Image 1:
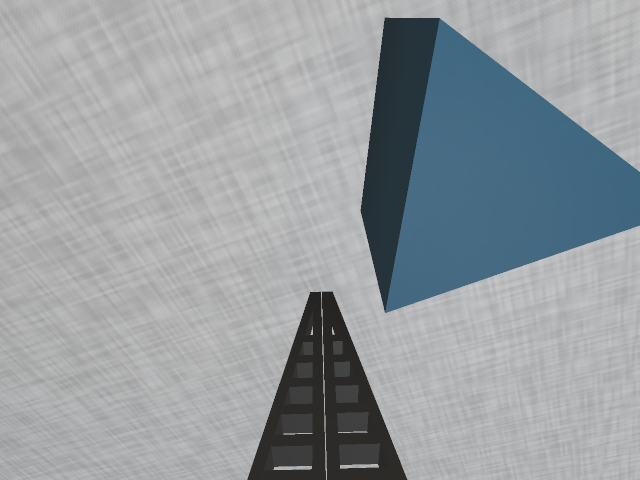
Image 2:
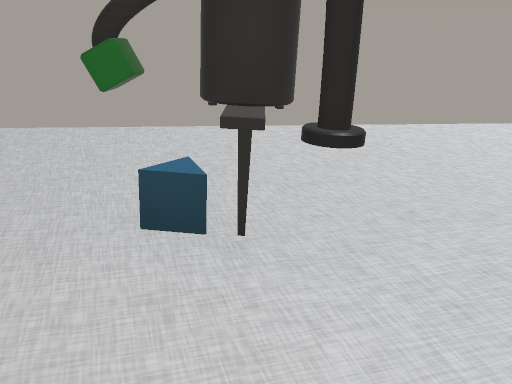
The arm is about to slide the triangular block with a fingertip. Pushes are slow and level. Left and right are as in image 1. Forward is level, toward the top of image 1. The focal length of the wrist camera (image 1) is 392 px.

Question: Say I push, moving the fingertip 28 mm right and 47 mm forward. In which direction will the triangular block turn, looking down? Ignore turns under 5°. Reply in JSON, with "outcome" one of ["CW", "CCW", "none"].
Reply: {"outcome": "CW"}

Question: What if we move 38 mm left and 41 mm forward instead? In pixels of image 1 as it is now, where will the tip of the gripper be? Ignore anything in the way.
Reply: [163, 164]

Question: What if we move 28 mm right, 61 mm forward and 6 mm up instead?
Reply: [462, 75]
